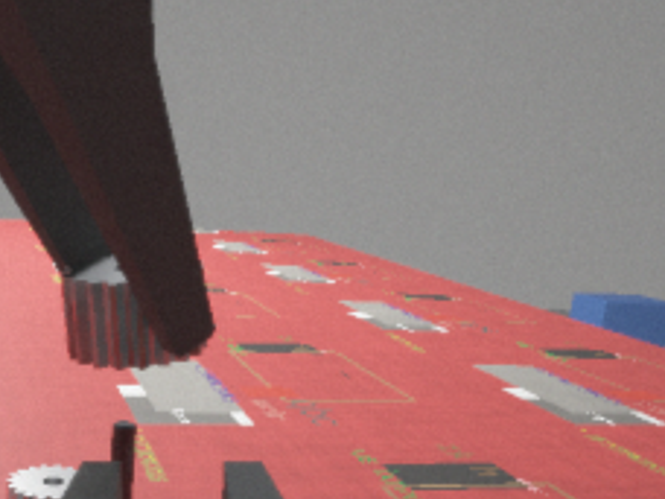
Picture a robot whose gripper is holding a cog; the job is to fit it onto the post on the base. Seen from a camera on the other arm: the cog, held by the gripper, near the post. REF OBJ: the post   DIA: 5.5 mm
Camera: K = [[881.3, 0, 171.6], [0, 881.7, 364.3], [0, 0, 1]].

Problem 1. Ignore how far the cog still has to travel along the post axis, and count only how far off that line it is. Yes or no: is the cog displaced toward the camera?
Yes
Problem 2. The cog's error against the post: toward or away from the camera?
Toward
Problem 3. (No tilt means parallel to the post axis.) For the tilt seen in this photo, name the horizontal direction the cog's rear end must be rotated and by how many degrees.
Right, 7°
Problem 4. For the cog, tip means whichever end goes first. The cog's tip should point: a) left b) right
a
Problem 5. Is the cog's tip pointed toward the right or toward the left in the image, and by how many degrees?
Toward the right, 7°
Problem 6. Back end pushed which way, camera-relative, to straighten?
Away from the camera.
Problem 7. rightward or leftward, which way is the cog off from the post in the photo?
rightward
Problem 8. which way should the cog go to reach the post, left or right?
left
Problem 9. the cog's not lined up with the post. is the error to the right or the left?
to the right
